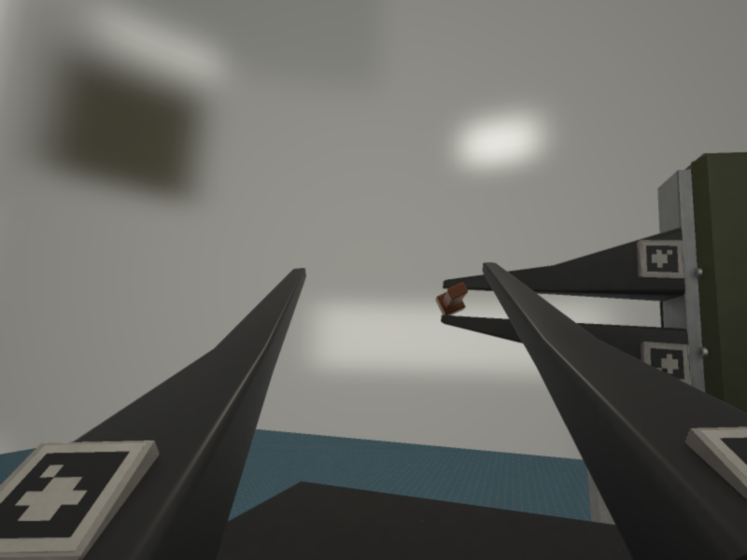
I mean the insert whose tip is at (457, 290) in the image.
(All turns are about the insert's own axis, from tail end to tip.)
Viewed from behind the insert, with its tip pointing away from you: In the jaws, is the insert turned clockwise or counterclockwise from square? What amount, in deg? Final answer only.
29° clockwise
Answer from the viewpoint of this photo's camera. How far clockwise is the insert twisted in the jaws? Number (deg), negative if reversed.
-29
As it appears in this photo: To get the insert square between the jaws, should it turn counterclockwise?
no
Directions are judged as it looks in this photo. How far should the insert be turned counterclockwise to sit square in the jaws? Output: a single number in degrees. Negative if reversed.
-29
